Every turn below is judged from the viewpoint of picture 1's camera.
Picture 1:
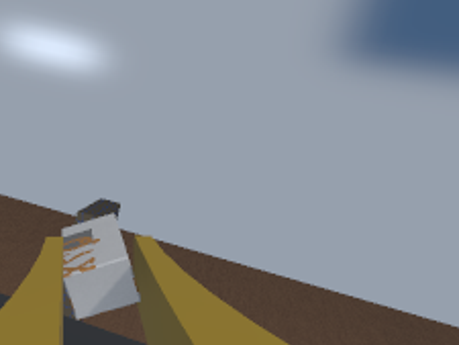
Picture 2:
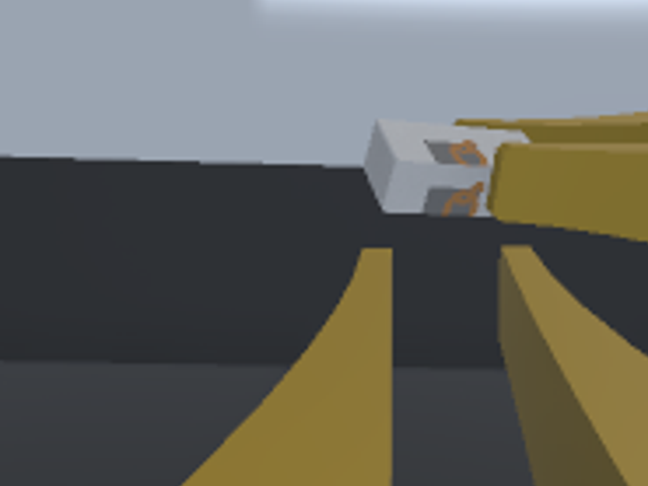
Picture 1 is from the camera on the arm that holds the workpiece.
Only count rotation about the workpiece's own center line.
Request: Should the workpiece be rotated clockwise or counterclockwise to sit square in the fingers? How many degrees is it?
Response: Clockwise, 17°

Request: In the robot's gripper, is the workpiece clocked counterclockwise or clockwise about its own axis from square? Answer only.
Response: Counterclockwise

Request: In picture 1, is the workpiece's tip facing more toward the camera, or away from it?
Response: Away
